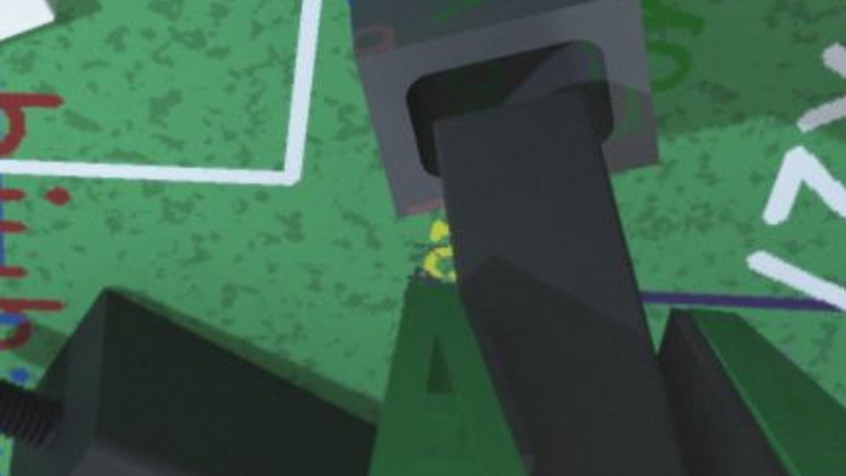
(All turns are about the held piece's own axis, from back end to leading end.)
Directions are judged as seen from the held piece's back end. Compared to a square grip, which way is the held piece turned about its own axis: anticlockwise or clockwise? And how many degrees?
23° anticlockwise
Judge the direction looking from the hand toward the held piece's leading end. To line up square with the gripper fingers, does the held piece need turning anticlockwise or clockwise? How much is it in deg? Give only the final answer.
23° clockwise
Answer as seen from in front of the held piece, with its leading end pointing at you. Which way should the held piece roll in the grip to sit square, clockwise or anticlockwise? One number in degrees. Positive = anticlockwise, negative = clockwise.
23
